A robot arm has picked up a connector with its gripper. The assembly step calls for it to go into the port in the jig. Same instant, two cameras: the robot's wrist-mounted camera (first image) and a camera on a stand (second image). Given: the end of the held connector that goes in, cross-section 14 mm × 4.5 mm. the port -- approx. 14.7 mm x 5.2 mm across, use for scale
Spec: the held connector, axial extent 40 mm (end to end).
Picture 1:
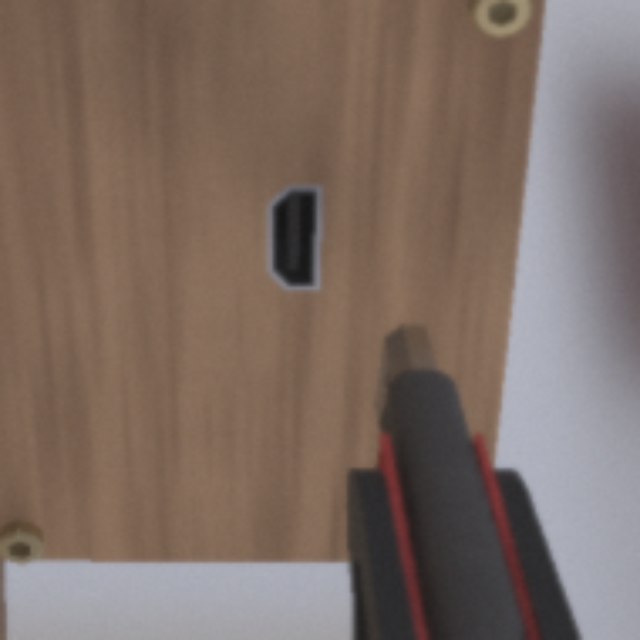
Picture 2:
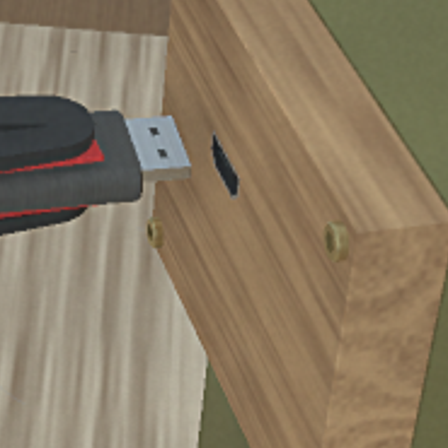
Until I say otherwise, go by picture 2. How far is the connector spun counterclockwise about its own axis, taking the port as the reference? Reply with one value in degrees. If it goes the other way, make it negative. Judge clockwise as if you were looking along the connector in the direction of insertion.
-4

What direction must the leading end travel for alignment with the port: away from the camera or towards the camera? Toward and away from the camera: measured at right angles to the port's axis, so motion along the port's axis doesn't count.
away

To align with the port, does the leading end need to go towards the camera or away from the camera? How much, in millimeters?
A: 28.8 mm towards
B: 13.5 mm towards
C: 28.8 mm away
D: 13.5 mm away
D

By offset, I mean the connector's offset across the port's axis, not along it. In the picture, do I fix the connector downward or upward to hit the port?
Fix it downward in the picture.

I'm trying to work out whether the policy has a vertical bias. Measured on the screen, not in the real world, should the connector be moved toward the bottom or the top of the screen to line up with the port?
Bottom

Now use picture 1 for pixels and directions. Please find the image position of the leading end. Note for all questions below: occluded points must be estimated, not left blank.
[398, 371]

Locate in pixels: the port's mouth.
[294, 238]

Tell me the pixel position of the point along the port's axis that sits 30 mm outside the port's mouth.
[321, 462]

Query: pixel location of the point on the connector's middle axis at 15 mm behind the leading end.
[423, 490]

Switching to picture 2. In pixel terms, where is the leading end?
[181, 150]

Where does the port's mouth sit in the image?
[224, 168]

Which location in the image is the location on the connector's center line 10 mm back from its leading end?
[124, 155]

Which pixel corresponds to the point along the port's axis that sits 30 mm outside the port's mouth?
[62, 184]

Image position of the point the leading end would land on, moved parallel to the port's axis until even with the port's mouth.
[245, 144]

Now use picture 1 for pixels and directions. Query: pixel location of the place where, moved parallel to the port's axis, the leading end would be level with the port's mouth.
[381, 293]
